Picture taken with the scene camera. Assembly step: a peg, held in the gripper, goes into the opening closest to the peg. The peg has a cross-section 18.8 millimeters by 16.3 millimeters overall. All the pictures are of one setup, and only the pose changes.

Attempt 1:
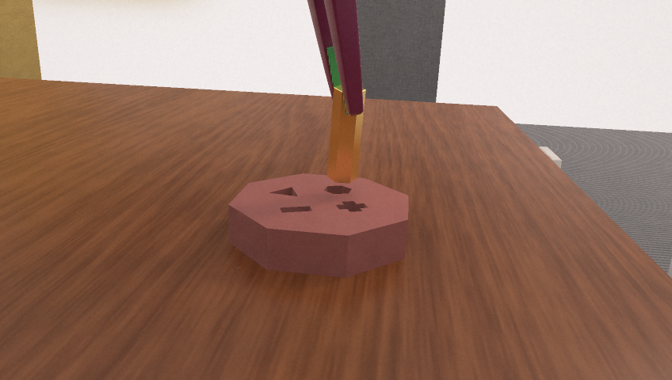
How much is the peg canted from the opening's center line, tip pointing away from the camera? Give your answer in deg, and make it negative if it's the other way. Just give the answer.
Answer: 8
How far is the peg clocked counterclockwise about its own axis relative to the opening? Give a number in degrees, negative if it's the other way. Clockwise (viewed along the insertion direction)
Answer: -14

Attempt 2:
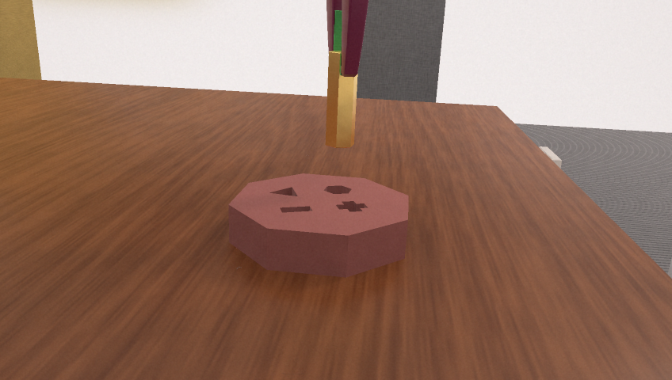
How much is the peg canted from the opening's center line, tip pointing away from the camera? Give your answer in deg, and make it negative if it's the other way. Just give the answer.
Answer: 0
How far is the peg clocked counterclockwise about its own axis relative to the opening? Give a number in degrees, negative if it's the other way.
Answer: 0

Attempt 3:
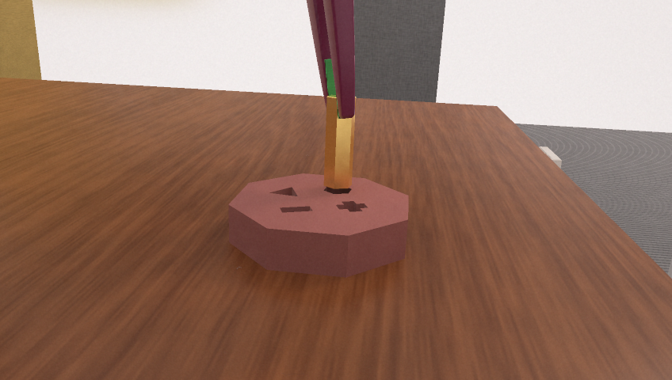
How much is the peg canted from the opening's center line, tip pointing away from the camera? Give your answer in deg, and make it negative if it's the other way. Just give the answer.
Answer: -2
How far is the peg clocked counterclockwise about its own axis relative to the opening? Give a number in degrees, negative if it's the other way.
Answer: 0
